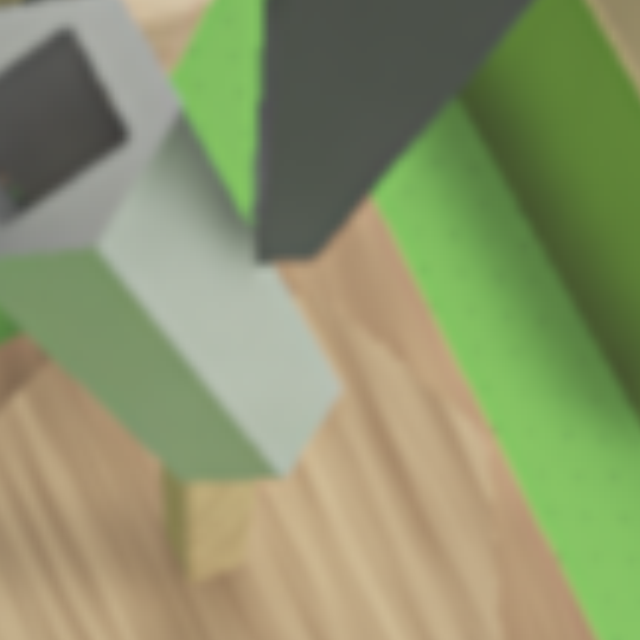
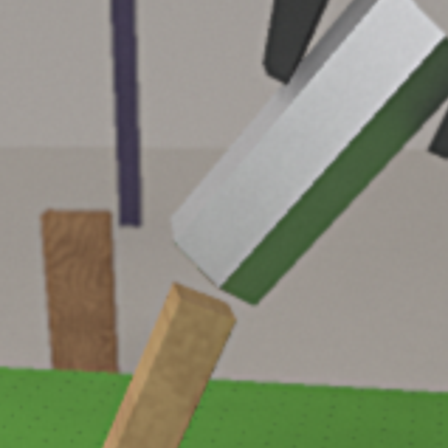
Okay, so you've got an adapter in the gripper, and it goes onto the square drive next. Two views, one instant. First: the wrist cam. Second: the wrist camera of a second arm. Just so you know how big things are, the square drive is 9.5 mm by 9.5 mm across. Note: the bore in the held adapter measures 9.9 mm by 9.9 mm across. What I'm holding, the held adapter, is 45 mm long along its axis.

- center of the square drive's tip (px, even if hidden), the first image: (210, 343)
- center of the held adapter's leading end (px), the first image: (239, 396)
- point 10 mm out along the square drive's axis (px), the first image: (212, 296)
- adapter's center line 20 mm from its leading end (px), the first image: (167, 301)
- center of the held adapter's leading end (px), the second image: (212, 263)
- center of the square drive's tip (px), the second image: (204, 300)
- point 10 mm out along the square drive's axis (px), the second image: (232, 238)
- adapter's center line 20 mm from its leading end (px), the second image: (301, 161)
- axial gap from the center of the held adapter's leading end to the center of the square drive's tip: 4.2 mm
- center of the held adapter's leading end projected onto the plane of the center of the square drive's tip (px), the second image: (201, 288)
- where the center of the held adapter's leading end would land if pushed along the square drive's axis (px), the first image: (238, 412)
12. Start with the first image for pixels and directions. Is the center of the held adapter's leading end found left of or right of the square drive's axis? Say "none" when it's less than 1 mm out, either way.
right
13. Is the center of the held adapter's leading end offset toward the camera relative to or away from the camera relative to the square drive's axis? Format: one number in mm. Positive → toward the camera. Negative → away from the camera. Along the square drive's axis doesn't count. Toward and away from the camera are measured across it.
6.8
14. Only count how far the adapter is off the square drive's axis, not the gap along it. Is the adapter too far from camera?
No
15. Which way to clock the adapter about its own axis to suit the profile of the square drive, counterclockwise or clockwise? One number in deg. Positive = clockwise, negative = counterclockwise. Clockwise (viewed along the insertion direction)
2
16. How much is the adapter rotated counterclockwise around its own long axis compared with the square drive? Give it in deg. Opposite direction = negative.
2
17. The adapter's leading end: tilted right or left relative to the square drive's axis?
right
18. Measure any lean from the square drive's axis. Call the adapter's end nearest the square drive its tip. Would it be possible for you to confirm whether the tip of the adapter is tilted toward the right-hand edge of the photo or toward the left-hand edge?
It is tilted toward the right-hand edge.
